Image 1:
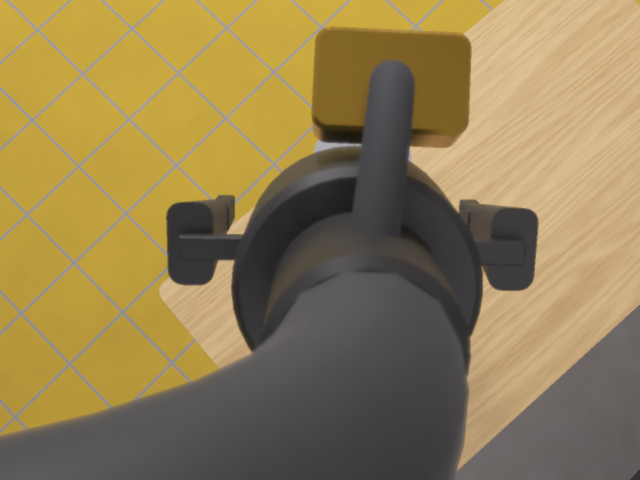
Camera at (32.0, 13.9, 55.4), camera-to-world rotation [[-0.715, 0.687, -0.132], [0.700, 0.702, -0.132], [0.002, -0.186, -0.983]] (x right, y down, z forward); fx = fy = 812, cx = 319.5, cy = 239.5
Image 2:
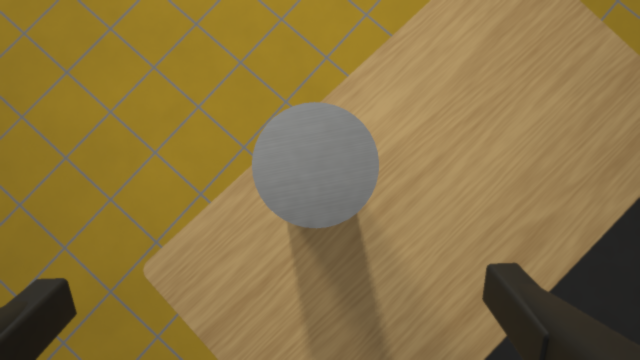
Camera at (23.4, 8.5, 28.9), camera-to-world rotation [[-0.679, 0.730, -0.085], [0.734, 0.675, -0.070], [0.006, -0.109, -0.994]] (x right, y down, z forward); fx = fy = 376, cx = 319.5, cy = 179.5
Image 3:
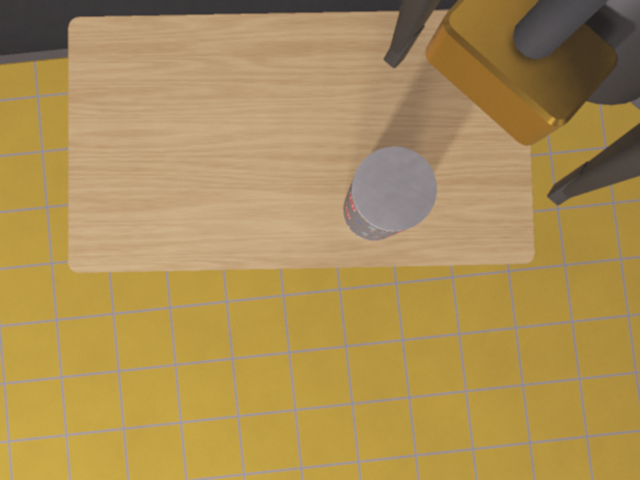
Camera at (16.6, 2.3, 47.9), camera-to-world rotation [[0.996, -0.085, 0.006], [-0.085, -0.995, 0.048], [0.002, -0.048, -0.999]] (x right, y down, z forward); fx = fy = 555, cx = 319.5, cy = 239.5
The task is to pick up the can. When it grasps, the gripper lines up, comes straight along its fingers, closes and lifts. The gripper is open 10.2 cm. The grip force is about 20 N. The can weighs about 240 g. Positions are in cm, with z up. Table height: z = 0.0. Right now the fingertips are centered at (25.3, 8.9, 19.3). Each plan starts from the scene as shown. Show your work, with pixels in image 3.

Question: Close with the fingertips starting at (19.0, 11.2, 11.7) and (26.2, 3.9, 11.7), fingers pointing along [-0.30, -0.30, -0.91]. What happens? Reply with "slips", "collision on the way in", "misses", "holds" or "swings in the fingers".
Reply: Open fingertips: (344, 129) and (463, 229)
Their height above the table: 11.7 cm
Way in: clear.
The fingers overlap it by 2.1 cm from their tips.
Width at the pads: 5.0 cm
Once gripped, the pads press on it about 15° from head-on.
Weight: about 240 g
Center of mass: (382, 201)
The pads can hold that.
Answer: holds

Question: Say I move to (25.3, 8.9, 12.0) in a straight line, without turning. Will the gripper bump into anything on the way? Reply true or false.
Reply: Path of the gripper's tip: (474, 126) to (443, 154)
Height above the table: 19.3 cm to 12.0 cm
Nothing is in the way.
Answer: false

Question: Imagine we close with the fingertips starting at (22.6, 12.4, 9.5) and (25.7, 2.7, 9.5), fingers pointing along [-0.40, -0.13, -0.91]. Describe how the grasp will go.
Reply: Open fingertips: (391, 116) and (450, 250)
Their height above the table: 9.5 cm
Way in: clear.
The fingers overlap it by 1.1 cm from their tips.
They only catch its edge, so the first finger pushes it aside.
Answer: A finger catches its edge, and pushes it aside.

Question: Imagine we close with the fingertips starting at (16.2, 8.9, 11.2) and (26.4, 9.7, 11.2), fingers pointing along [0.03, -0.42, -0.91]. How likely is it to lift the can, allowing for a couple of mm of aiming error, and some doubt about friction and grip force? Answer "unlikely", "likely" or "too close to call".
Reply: Open fingertips: (305, 169) and (455, 144)
Their height above the table: 11.2 cm
Way in: clear.
The fingers overlap it by 1.2 cm from their tips.
They meet a corner or a slope.
That's too steep for friction to hold.
Answer: unlikely

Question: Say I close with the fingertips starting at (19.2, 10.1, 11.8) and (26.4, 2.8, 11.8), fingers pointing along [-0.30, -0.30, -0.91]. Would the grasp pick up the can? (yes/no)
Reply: Open fingertips: (349, 144) and (468, 246)
Their height above the table: 11.8 cm
Way in: clear.
The fingers overlap it by 1.9 cm from their tips.
Width at the pads: 5.2 cm
Once gripped, the pads press on it about 10° from head-on.
Weight: about 240 g
Center of mass: (382, 201)
The pads can hold that.
Answer: yes

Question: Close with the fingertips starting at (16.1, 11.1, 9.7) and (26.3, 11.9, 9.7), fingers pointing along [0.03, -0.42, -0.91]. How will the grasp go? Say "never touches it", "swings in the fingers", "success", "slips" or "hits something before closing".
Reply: Open fingertips: (301, 140) and (445, 117)
Their height above the table: 9.7 cm
Way in: clear.
Between the pads: nothing. They close 1.9 cm to the side of it.
Answer: never touches it
